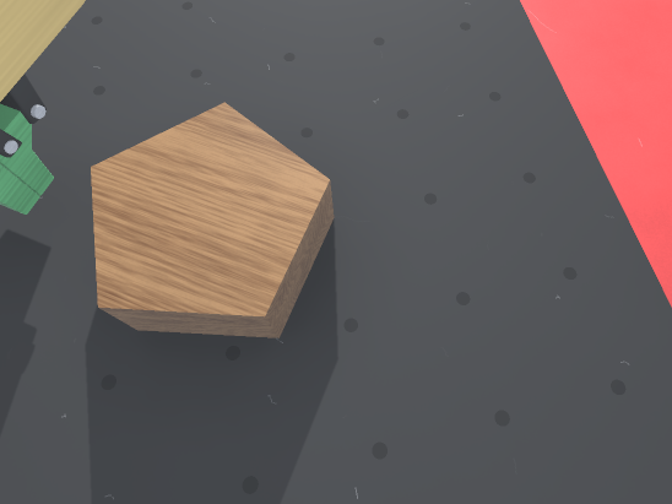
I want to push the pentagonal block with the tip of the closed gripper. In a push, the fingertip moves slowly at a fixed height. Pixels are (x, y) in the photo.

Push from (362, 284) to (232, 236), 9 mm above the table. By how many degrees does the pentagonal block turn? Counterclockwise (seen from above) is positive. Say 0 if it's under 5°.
0
